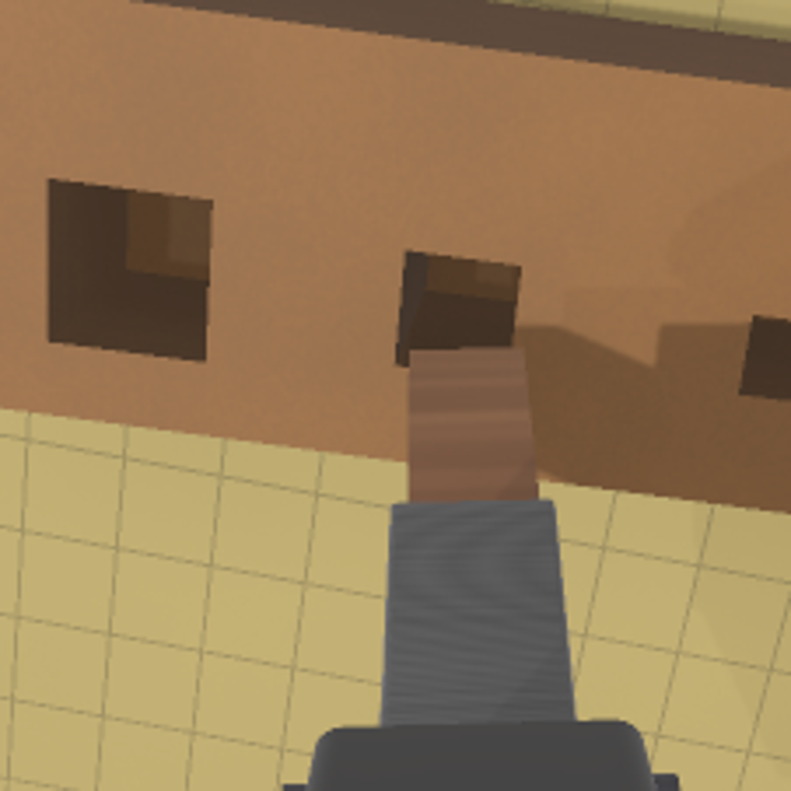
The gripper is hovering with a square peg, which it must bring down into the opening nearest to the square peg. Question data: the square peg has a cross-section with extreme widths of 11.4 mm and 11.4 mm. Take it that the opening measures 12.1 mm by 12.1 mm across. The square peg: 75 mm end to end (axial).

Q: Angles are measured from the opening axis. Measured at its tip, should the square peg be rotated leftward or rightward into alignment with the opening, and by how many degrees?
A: Rightward, 8°
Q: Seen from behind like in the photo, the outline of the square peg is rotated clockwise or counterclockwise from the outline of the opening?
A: counterclockwise
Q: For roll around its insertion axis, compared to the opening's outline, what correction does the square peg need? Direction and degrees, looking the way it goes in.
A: Clockwise 7°
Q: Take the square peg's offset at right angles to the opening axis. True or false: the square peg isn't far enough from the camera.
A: False
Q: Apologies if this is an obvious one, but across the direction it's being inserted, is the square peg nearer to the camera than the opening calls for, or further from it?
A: further
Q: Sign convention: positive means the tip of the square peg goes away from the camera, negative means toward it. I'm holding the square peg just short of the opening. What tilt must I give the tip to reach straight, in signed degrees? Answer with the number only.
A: 8
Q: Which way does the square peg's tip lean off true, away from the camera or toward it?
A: Toward
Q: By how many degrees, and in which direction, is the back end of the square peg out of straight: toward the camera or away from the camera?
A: 8°, away from the camera
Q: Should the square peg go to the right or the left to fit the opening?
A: It should go to the left.
